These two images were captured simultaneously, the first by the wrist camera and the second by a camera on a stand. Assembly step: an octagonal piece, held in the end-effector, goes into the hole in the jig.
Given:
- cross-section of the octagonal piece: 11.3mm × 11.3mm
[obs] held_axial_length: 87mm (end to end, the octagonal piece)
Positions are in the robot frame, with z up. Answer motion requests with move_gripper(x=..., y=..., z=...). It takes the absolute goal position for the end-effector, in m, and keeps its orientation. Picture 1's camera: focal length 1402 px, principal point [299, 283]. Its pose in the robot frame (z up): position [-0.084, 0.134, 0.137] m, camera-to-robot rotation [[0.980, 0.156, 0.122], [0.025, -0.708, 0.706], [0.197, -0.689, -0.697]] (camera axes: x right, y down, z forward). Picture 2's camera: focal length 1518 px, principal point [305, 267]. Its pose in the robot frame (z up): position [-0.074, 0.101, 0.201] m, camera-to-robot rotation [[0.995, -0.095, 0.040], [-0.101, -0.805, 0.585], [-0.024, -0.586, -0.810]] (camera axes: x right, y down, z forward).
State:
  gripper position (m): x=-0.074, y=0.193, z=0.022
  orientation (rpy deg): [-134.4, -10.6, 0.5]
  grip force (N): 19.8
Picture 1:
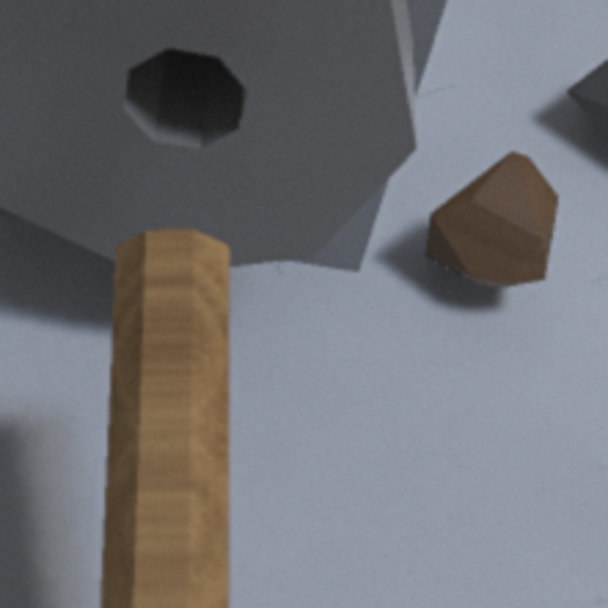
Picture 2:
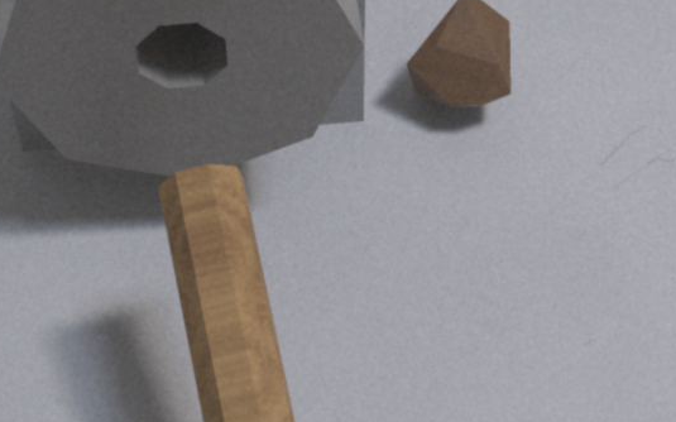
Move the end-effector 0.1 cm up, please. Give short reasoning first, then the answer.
Now at x=-0.074, y=0.193, z=0.022
Move by x=0.000, y=0.000, z=0.001
x: -0.074 + 0.000 = -0.074
y: 0.193 + 0.000 = 0.193
z: 0.022 + 0.001 = 0.023
Final answer: move_gripper(x=-0.074, y=0.193, z=0.023)

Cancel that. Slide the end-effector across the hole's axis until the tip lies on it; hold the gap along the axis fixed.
move_gripper(x=-0.075, y=0.193, z=0.026)
